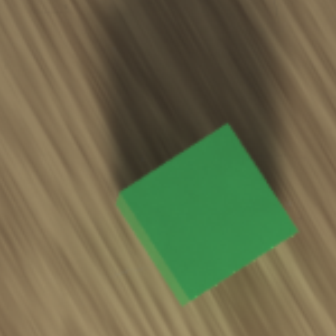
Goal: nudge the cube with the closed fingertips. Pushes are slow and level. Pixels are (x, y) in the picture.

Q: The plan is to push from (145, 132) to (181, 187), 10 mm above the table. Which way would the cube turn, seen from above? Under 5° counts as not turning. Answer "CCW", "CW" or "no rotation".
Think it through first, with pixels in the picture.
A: In the picture, it goes mostly down.
The center of mass is at (204, 217). Projected to the push's height, it's at (201, 220).
The push's line passes through the center of mass.
Pushing down, through the center of mass, slides it with almost no turn.
Answer: no rotation
